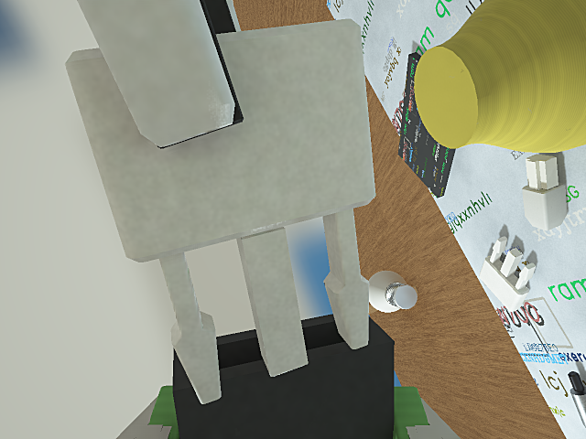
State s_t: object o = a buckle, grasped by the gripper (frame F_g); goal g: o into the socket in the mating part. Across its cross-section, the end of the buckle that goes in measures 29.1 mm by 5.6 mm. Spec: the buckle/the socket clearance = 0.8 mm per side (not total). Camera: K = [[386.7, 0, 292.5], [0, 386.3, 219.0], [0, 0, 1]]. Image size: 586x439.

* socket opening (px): (281, 343)
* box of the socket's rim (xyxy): [190, 317, 371, 375]
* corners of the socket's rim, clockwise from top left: (190, 350), (353, 317), (371, 335), (191, 375)
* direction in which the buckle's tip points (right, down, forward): [0.15, 0.94, 0.31]
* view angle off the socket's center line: 59°
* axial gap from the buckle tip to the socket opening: 1.7 mm
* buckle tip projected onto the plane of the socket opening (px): (285, 371)
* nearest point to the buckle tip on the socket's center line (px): (280, 334)
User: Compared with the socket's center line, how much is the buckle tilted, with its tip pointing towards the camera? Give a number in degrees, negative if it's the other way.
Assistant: -4
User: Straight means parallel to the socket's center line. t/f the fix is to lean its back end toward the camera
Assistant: false
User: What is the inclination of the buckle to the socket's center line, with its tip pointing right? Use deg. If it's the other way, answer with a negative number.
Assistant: +6
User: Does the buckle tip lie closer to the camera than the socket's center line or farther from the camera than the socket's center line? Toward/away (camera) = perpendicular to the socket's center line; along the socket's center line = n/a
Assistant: closer
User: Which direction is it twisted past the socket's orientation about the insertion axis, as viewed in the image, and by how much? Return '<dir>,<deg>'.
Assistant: counterclockwise,2
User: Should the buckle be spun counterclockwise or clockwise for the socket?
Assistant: Clockwise
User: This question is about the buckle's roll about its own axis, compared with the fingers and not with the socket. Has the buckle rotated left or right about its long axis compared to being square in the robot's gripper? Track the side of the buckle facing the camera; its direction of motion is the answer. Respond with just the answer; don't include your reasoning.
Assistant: right
